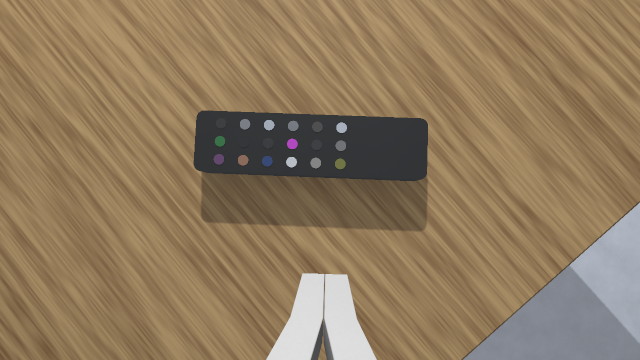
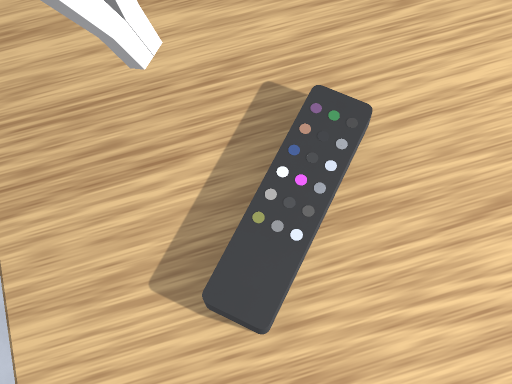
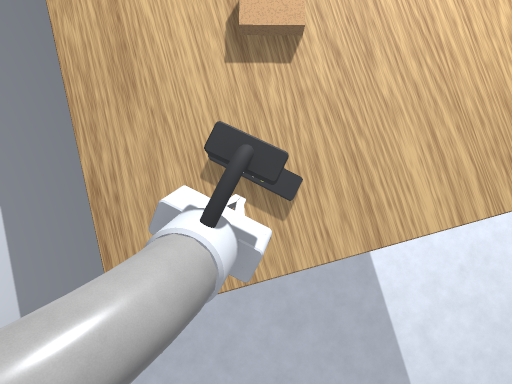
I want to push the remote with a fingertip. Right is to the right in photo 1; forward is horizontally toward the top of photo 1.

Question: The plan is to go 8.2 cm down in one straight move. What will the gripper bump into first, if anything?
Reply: Nothing
